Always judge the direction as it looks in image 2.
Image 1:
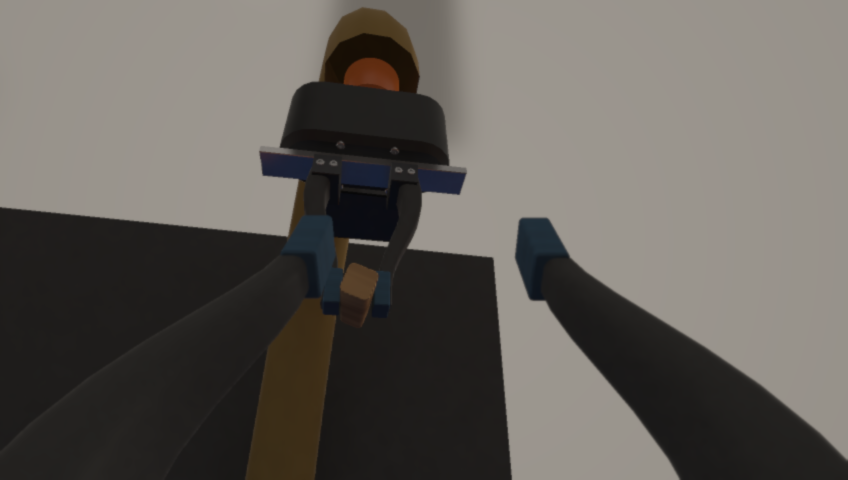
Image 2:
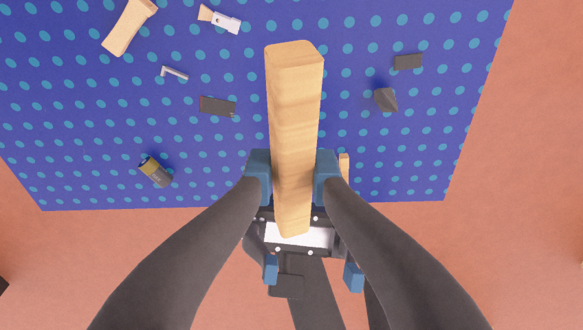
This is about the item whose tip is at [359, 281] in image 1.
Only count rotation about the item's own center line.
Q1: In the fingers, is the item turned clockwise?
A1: no
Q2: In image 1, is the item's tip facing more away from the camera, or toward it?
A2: toward
